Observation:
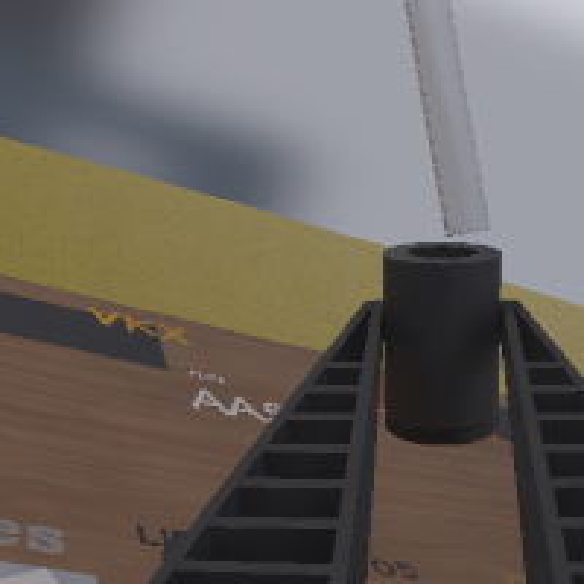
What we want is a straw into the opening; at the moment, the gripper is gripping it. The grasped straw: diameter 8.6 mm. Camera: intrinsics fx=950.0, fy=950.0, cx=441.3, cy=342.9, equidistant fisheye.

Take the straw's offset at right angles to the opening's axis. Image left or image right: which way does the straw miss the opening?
Image right
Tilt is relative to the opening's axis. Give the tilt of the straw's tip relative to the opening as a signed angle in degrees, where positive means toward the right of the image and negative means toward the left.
+10°
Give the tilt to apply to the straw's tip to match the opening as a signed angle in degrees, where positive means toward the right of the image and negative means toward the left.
-10°
